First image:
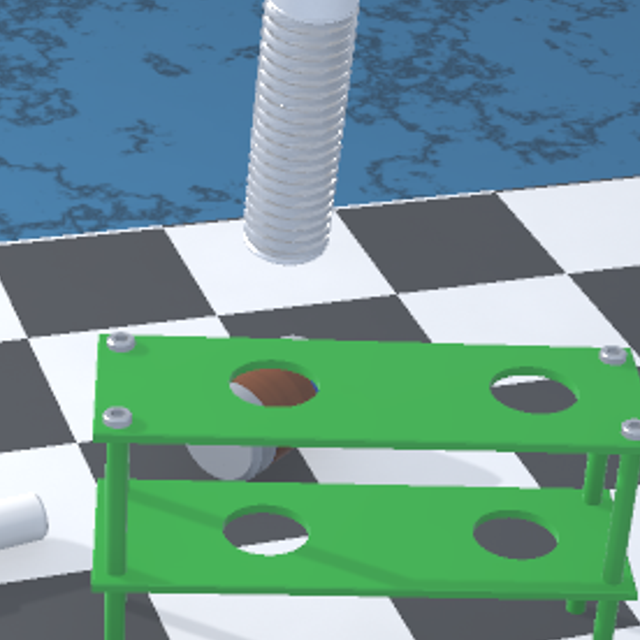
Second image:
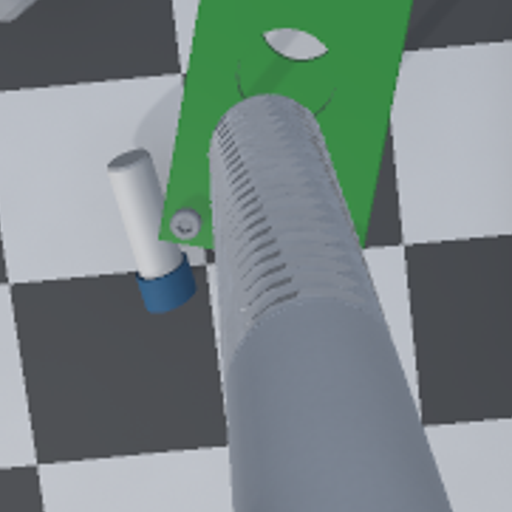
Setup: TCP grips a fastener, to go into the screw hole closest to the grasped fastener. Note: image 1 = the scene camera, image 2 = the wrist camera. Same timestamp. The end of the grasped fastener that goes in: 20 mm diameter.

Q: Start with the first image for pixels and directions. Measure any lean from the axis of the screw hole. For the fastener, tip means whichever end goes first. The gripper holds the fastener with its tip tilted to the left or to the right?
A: The tip is tilted to the left.
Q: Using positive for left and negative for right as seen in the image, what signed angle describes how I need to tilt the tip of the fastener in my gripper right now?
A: -2°
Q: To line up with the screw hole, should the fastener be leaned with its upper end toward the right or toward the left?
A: Its upper end should be leaned toward the left.
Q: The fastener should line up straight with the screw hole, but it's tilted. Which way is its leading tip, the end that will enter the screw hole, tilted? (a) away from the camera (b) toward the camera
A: a
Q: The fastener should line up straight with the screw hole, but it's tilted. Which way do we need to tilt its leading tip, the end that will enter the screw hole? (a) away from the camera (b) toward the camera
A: b
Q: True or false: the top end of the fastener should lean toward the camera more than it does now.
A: False
